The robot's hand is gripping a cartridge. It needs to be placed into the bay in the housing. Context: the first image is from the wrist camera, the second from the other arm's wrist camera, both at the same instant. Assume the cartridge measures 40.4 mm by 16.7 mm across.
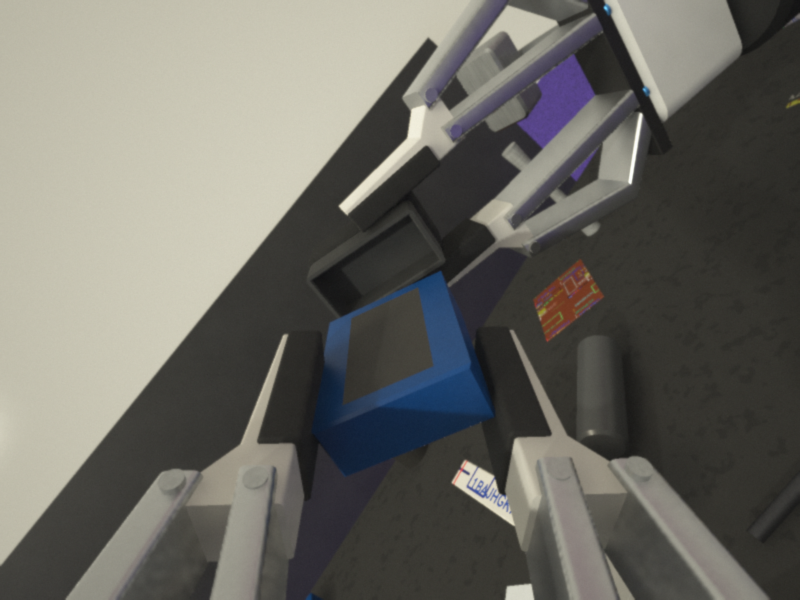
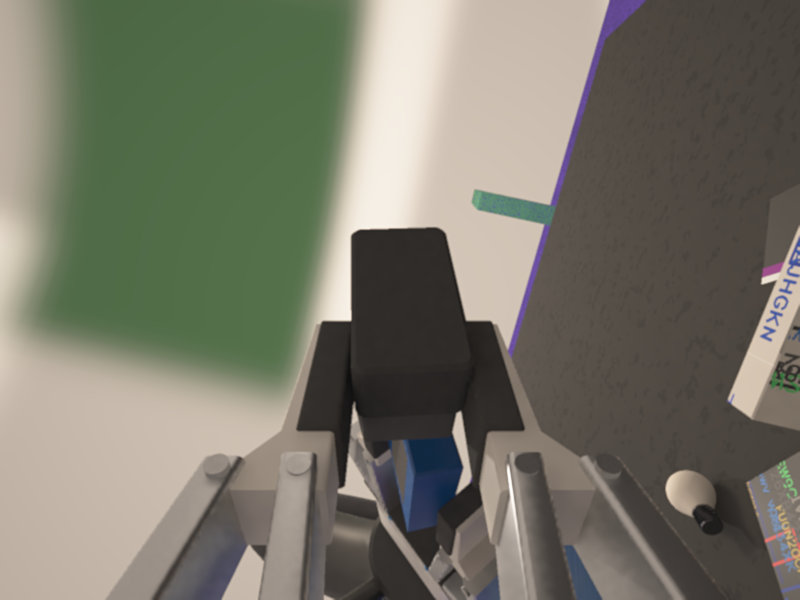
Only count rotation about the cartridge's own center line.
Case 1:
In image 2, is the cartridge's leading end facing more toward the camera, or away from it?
toward
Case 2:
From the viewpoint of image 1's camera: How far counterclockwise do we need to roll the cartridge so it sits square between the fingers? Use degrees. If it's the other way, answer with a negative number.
-25.9
